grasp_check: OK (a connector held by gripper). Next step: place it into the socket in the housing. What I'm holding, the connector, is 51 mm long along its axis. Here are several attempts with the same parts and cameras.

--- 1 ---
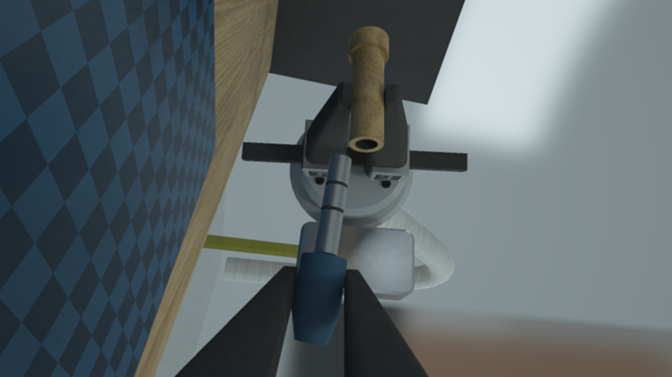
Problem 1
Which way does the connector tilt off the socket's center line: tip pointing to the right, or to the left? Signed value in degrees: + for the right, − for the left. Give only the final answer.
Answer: 6
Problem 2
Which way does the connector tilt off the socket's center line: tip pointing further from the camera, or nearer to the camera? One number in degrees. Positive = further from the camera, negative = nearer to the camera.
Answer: 1
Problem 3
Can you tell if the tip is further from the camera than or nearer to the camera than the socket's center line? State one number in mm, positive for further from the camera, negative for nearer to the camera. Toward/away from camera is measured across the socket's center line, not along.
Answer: 3
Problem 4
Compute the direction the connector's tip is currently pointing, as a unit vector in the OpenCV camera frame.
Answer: [0.15, -0.93, 0.34]
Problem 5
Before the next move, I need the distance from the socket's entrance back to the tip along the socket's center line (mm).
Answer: 3 mm

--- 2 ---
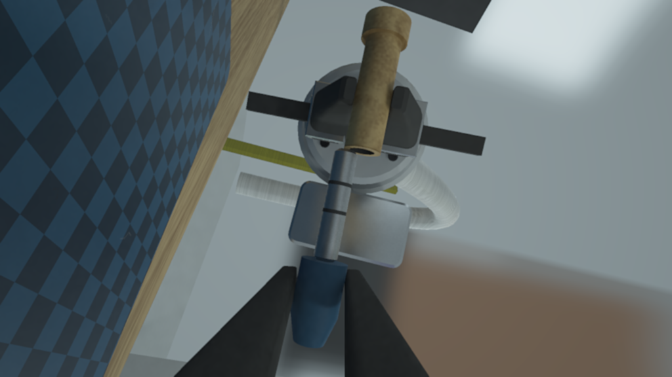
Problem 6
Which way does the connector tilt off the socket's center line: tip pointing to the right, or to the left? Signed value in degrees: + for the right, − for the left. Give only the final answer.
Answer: 0
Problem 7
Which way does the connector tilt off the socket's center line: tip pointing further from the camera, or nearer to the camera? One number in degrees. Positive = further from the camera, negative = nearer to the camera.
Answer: 0
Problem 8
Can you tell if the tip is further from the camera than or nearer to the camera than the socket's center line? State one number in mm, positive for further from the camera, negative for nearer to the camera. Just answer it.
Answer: 2
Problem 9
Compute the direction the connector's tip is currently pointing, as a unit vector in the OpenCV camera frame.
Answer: [0.20, -0.98, 0.10]
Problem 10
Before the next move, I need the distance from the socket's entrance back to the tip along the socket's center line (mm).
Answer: 0 mm

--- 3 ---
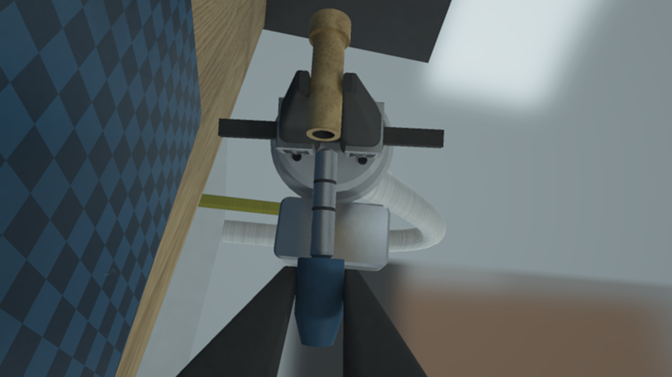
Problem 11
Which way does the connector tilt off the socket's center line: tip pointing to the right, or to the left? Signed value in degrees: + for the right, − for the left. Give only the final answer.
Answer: -1
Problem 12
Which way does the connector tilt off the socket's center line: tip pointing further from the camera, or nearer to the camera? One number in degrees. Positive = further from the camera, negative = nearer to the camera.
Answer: 0
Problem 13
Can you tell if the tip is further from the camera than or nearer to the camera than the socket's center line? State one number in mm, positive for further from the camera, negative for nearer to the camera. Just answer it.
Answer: -1
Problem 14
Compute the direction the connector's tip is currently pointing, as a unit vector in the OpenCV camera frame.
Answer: [0.04, -0.97, 0.23]
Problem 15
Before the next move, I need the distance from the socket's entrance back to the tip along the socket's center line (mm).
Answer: 5 mm

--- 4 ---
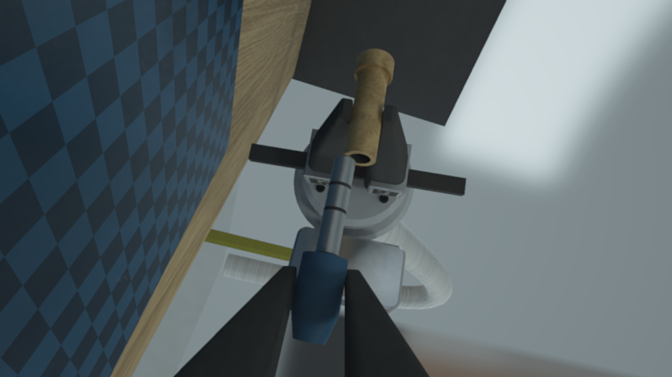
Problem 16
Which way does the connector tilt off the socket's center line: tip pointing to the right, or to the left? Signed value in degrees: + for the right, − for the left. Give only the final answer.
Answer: 1
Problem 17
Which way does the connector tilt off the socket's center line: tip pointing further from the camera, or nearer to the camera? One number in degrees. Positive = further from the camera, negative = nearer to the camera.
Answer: 0
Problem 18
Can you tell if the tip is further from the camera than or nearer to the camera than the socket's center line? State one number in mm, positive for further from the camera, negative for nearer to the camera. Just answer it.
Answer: -2
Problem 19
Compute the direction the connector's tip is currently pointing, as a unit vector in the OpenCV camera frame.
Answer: [0.19, -0.91, 0.36]
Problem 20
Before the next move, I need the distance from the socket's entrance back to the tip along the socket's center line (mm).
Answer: 2 mm

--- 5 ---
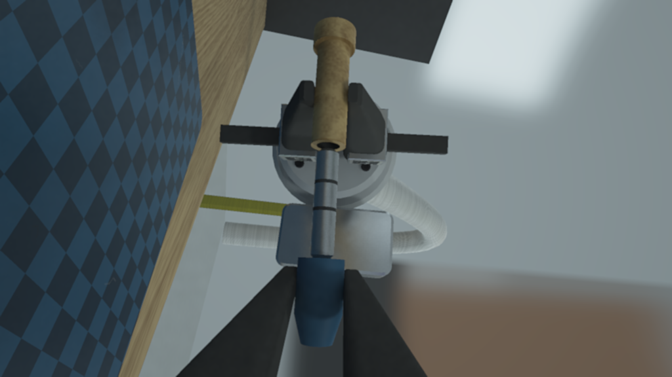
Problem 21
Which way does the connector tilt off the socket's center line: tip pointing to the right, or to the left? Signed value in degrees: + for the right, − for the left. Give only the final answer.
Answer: 0
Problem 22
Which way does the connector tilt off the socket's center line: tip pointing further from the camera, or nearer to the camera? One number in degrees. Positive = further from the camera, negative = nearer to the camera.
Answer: 0
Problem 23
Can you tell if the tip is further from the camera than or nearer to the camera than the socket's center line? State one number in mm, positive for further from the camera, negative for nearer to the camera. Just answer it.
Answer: 0
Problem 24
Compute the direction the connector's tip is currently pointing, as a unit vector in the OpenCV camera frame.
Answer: [0.05, -0.97, 0.22]
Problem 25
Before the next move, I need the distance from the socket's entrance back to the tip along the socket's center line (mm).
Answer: 1 mm

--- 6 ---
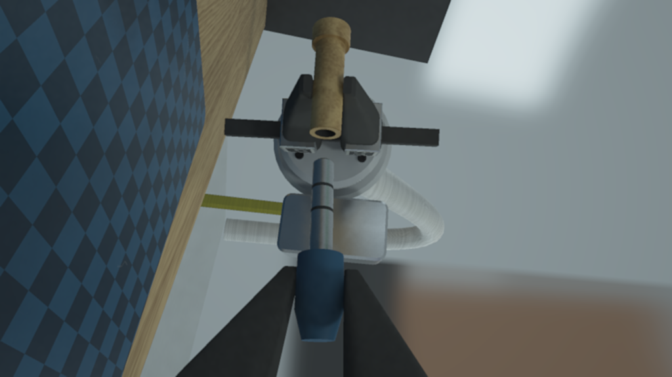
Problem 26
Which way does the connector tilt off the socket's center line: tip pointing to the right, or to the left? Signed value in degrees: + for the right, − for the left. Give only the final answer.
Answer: -2
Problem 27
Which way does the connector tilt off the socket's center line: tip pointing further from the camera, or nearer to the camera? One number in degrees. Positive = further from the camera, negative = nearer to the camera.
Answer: 15
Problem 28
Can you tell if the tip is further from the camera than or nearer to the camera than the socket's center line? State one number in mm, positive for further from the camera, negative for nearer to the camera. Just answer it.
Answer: 0
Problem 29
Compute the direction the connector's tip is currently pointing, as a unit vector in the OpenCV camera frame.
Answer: [0.01, -0.88, 0.47]
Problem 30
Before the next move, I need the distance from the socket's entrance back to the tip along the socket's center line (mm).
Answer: 9 mm

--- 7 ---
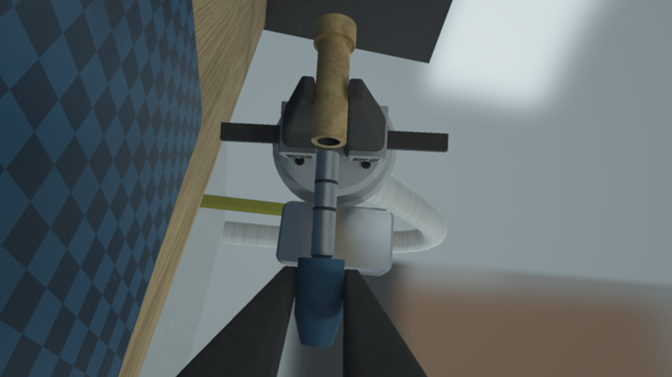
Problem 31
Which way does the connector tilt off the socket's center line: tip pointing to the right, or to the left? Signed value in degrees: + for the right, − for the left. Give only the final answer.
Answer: 0
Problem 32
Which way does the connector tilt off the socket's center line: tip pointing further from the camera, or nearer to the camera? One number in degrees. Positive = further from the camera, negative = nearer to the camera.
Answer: 0
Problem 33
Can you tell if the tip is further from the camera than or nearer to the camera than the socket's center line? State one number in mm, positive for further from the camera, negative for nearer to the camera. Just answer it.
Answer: 0
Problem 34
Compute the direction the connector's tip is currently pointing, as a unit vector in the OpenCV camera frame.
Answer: [0.05, -0.97, 0.22]
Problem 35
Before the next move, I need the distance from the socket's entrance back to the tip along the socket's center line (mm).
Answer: 3 mm

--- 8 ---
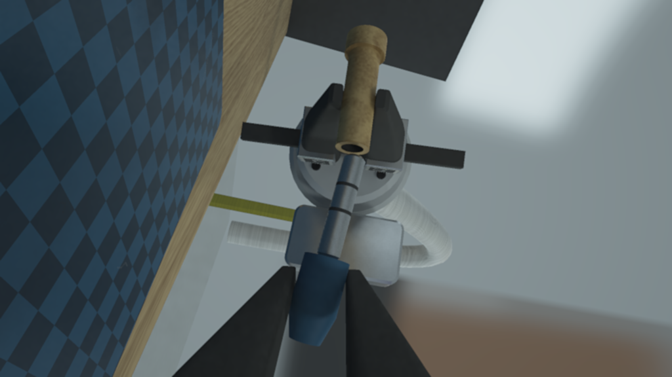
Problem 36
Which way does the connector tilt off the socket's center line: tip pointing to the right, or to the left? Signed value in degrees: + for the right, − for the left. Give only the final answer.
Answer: 7
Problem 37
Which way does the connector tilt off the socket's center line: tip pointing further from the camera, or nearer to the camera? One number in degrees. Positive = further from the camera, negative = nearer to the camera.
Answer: 2
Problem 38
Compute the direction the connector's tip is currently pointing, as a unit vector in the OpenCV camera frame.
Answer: [0.26, -0.92, 0.28]
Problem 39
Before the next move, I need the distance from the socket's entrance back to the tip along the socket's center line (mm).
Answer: 3 mm
